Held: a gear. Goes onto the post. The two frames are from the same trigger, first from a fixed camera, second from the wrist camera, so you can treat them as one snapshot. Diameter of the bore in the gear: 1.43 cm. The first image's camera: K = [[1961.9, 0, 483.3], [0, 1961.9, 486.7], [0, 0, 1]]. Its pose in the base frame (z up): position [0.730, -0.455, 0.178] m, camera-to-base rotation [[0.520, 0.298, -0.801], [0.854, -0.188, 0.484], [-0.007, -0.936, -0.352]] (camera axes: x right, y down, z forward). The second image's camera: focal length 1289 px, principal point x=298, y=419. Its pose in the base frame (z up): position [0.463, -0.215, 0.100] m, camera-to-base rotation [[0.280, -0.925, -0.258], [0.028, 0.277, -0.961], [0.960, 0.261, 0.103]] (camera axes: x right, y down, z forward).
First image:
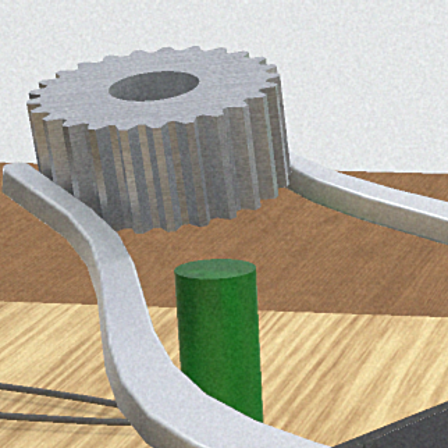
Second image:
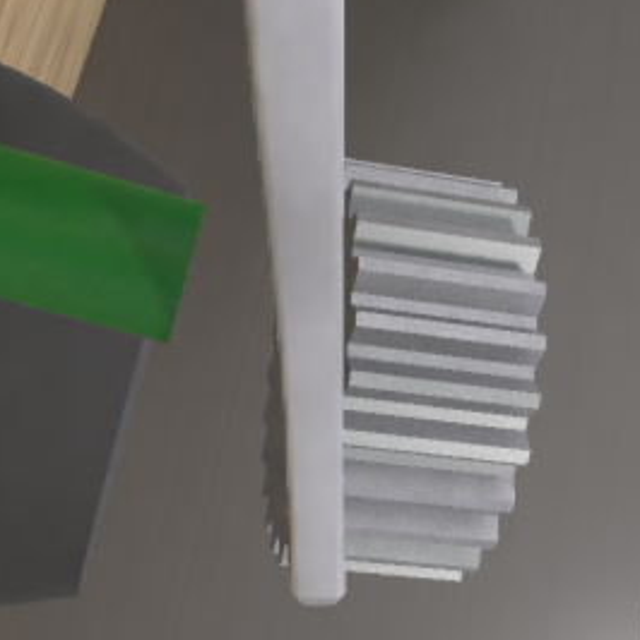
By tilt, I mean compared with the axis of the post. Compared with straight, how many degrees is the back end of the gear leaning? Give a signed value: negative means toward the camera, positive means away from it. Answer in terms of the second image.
+6°

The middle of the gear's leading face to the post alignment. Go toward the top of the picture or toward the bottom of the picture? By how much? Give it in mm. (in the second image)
5.0 mm up

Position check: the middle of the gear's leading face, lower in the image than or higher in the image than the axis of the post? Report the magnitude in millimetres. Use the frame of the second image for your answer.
5.0 mm lower

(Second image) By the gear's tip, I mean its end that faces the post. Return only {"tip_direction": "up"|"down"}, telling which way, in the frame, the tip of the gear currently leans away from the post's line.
{"tip_direction": "down"}

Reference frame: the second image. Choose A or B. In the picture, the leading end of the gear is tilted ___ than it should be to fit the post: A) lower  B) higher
A

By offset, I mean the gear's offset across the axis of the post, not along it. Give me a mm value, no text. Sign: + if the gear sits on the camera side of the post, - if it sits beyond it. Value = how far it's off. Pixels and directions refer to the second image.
-5.8

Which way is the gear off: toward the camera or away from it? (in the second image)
Away from the camera, 5.8 mm.
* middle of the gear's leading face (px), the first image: x=168, y=185
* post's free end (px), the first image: x=215, y=268
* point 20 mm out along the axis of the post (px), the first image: x=208, y=145
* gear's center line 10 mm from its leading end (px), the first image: x=159, y=126
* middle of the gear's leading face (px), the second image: x=303, y=362
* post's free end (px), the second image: x=186, y=274
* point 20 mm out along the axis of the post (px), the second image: x=394, y=332
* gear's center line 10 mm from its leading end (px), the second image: x=402, y=374
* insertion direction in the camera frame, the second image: [-0.96, -0.26, -0.10]
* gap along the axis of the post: 13.1 mm
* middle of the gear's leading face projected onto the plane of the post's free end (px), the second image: x=172, y=326
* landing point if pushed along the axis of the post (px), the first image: x=173, y=264

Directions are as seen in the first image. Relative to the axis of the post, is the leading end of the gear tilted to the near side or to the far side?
far side

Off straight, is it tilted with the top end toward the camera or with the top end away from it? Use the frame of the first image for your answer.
Top toward

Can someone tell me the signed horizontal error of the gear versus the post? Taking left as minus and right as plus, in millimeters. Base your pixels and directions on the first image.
-6.6 mm

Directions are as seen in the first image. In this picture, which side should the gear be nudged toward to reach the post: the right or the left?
It should be nudged toward the right.
